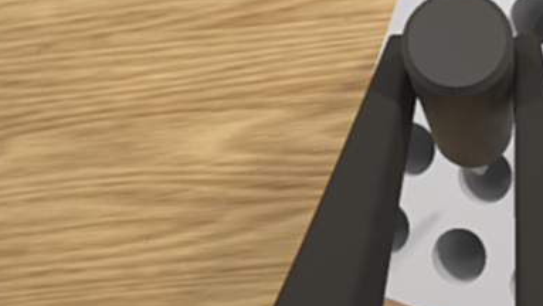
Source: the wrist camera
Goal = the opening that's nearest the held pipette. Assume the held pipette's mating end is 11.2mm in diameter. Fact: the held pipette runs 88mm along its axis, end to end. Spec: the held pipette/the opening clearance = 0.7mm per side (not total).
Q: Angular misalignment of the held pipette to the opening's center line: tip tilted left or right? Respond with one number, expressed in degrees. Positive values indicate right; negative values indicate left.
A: -10
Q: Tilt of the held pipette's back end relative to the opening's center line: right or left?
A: right
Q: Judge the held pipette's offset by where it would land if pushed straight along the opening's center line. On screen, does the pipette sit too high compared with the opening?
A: Yes
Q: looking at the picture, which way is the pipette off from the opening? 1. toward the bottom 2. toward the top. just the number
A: 2
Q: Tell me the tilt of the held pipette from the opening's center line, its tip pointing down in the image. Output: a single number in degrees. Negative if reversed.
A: 14
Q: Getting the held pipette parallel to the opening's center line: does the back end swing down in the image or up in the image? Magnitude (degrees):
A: 14 degrees down
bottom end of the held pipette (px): [480, 169]
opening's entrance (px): [485, 176]
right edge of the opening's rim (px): [512, 176]
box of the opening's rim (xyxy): [457, 147, 512, 204]
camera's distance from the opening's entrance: 20.2 cm
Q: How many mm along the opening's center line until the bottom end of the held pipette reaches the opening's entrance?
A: Can't tell exactly from nearly end-on: probably 1 to 22 mm. A look from the side would help.
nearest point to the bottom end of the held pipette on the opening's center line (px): [477, 179]
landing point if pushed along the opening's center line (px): [487, 167]
